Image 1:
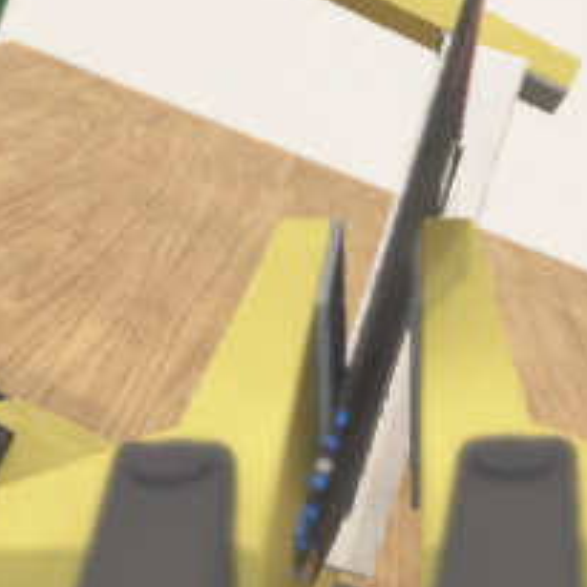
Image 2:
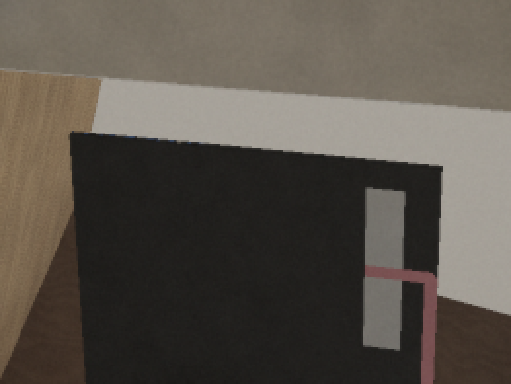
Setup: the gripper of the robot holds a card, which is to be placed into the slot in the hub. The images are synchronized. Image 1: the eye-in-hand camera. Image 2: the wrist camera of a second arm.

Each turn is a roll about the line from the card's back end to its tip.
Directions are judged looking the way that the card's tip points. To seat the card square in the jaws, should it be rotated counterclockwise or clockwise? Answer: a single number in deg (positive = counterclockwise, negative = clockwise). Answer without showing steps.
18
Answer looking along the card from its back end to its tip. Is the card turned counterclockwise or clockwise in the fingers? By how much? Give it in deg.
18° clockwise
